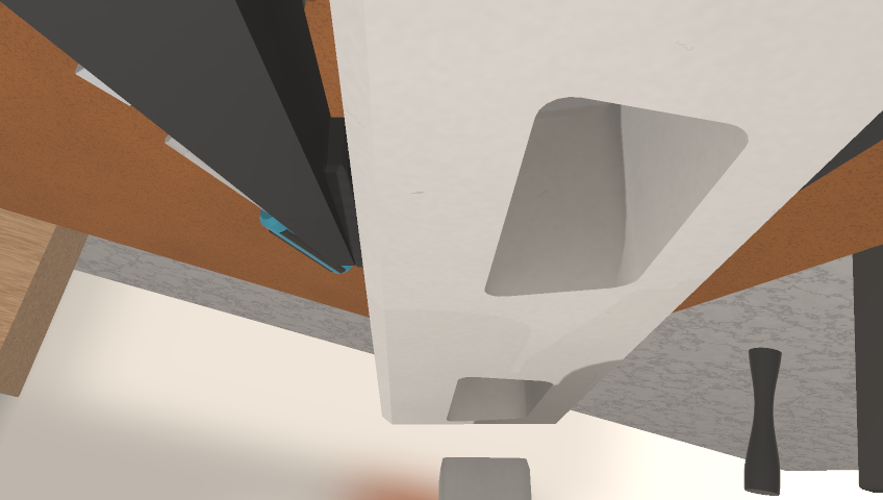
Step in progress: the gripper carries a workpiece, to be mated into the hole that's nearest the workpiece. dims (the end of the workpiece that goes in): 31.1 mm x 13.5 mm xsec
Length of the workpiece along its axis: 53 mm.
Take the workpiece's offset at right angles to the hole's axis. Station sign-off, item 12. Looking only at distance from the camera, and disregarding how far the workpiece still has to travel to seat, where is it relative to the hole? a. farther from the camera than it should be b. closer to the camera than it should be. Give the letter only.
a
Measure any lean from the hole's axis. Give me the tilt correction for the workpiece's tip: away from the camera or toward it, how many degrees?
Away from the camera, 2.2°
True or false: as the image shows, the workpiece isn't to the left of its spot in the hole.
False
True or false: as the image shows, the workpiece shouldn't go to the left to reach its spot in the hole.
True
